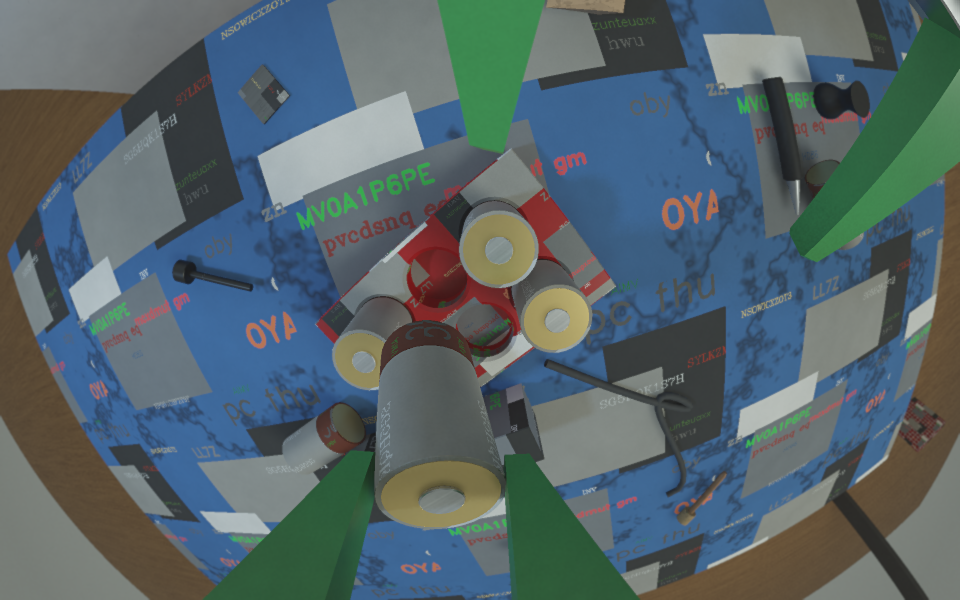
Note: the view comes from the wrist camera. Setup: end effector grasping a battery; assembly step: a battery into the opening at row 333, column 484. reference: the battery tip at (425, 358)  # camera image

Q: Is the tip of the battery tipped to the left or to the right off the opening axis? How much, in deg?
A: 10° left
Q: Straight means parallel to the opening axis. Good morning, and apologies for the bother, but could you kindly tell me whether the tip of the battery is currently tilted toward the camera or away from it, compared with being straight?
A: Toward
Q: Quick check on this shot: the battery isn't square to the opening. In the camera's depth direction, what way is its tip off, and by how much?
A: Toward the camera, 6°
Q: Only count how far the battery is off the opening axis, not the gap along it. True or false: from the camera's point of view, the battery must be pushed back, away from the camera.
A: True
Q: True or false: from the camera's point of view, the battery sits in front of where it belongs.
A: True
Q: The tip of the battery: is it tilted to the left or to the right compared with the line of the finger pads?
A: left
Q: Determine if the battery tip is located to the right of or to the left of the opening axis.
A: left
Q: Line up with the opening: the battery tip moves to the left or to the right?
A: right
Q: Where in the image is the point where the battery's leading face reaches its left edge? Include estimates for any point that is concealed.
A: (381, 358)
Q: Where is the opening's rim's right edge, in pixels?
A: (513, 335)
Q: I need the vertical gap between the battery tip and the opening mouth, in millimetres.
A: 74.5
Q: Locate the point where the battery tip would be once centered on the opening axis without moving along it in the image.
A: (487, 411)
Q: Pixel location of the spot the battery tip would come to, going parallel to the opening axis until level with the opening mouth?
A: (442, 293)
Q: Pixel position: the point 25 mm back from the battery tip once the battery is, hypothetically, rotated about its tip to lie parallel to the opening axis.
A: (416, 396)
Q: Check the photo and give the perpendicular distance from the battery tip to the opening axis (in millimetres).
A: 33.1
